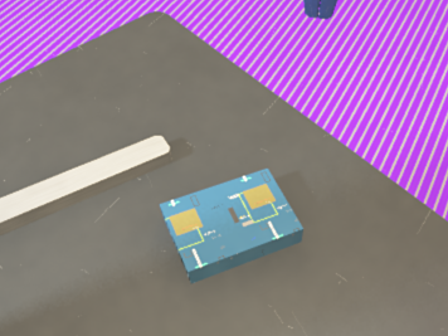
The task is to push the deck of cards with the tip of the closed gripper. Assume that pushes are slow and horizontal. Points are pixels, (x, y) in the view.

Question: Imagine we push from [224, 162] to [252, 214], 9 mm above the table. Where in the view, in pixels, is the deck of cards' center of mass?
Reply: [231, 223]

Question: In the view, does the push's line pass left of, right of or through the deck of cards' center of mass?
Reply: Right of it

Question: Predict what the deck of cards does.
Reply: It slides, and turns clockwise by about 30° (seen from above).
